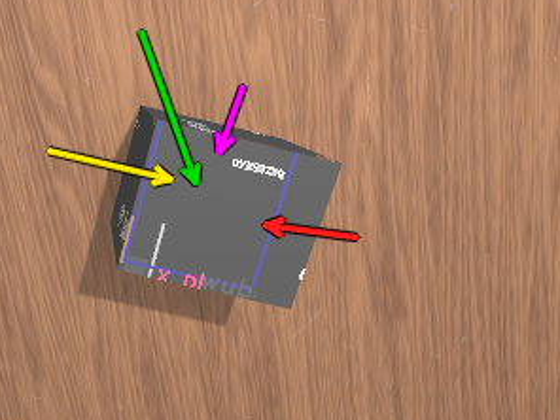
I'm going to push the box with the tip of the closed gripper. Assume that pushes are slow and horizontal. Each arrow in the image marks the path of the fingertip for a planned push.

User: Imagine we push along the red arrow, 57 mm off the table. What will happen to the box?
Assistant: It slides along with almost no turn.
